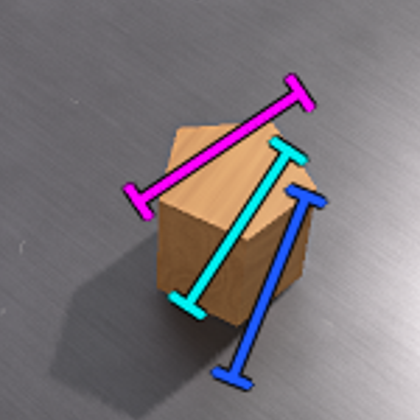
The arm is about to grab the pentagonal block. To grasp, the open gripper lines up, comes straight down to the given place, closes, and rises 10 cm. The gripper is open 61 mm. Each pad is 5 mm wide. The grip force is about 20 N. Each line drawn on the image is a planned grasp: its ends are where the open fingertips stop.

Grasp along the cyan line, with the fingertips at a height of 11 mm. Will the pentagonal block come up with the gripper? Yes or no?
Yes
